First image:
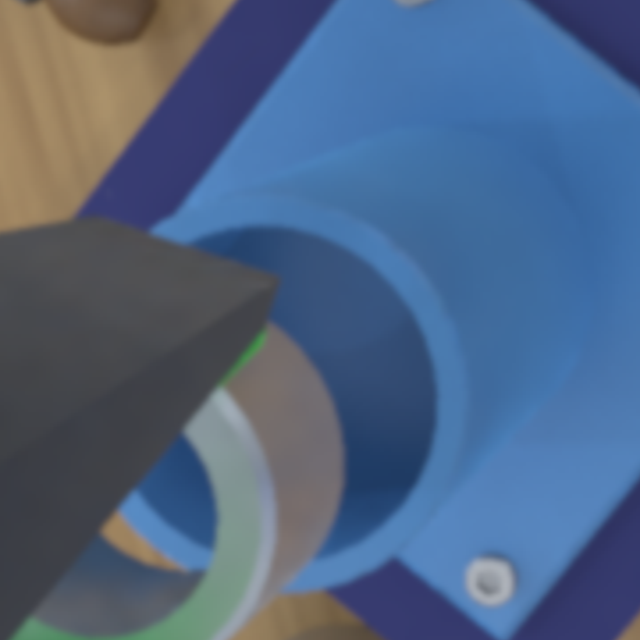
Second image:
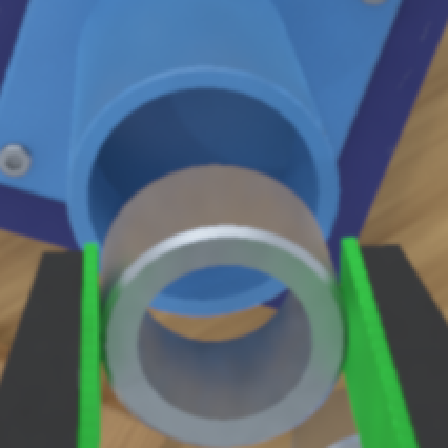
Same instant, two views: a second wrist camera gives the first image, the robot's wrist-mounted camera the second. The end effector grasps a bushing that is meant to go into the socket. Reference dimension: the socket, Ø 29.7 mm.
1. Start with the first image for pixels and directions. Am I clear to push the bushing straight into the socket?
Yes. It's lined up and straight, so slide it straight in.
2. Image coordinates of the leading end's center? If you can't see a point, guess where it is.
(179, 455)
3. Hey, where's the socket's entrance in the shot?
(268, 396)
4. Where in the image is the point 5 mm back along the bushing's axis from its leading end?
(155, 471)
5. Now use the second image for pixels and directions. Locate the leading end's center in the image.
(214, 270)
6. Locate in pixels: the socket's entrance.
(203, 196)
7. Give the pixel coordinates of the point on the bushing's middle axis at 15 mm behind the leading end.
(223, 335)
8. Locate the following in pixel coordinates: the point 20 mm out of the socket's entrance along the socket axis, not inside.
(213, 267)
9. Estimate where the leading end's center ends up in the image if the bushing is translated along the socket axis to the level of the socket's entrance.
(203, 196)
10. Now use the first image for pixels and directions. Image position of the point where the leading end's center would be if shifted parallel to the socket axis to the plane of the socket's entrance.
(268, 396)
